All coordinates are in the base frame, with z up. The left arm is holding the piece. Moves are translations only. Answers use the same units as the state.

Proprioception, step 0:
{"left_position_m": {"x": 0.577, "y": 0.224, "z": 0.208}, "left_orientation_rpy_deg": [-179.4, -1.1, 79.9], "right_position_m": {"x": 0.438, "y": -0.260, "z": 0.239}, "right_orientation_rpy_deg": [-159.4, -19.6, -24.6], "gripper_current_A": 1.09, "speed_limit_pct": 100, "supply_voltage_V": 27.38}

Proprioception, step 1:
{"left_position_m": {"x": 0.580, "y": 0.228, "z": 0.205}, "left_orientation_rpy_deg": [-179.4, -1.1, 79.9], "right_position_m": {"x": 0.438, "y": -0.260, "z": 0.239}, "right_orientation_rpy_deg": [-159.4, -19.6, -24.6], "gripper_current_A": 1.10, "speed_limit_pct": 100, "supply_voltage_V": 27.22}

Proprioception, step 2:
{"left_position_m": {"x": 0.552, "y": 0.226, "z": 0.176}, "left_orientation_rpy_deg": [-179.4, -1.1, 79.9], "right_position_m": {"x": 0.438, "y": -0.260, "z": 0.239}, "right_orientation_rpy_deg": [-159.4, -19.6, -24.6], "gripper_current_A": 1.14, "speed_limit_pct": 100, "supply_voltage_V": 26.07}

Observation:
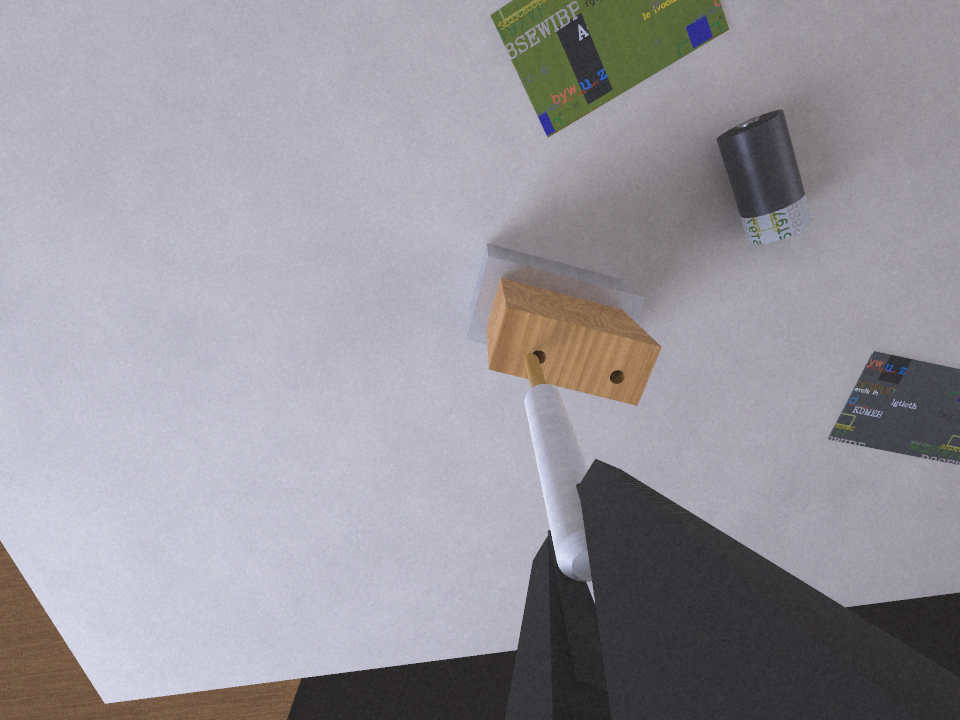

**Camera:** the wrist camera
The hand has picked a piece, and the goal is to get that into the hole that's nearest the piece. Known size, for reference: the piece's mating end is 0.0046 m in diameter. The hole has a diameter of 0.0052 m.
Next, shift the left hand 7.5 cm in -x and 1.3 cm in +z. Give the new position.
{"x": 0.477, "y": 0.226, "z": 0.189}
